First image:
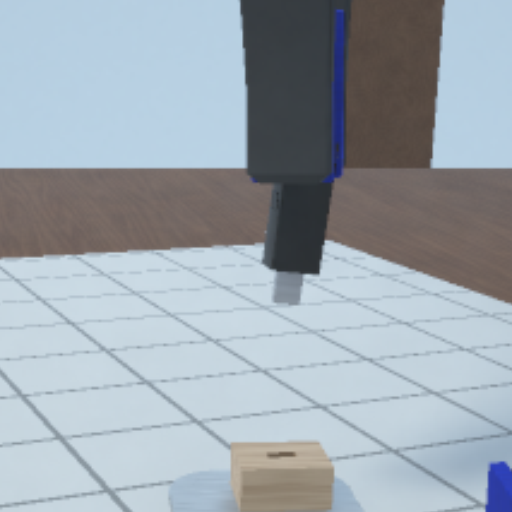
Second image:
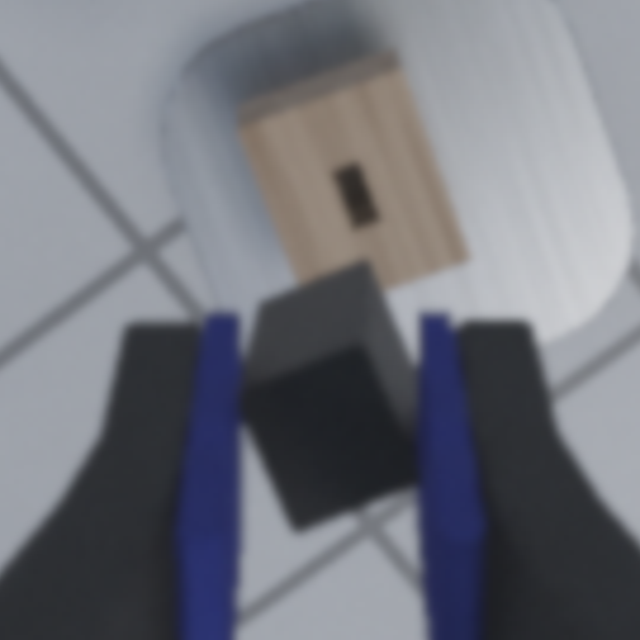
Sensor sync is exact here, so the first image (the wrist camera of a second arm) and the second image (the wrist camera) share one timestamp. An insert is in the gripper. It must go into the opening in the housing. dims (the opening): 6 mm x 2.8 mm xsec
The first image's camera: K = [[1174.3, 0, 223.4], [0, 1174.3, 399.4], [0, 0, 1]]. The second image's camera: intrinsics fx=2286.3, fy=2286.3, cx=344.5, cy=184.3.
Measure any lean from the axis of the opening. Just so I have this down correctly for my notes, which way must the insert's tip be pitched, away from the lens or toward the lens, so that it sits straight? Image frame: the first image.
Away
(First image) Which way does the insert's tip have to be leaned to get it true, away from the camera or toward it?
Away
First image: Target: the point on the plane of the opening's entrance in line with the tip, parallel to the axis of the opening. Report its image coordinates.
[279, 449]
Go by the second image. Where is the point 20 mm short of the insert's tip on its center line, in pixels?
[333, 387]
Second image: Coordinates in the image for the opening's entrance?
[356, 196]
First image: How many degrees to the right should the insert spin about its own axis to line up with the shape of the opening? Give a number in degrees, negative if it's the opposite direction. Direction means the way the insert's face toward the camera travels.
-3
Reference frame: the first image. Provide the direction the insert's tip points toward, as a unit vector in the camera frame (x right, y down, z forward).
[-0.13, 0.96, 0.26]
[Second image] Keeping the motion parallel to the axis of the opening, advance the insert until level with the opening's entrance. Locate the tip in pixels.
[323, 207]
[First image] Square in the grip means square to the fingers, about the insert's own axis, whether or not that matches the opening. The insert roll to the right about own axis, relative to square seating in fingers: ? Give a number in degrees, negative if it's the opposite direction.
23
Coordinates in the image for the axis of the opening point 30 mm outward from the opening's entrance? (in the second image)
[377, 301]
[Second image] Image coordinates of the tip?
[340, 318]
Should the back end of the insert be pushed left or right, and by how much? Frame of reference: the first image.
Left, 6°
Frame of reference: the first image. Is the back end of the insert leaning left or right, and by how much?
Right, 6°
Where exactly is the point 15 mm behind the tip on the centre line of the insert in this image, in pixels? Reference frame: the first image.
[296, 228]
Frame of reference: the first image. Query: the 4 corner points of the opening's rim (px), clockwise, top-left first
[266, 452], [294, 452], [297, 456], [268, 457]
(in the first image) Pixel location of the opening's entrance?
[281, 454]
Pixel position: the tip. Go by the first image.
[285, 303]
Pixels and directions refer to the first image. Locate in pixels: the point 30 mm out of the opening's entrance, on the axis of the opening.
[287, 312]
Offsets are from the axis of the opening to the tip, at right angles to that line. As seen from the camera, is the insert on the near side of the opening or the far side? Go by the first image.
far
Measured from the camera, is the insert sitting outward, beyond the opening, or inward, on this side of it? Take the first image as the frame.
Outward
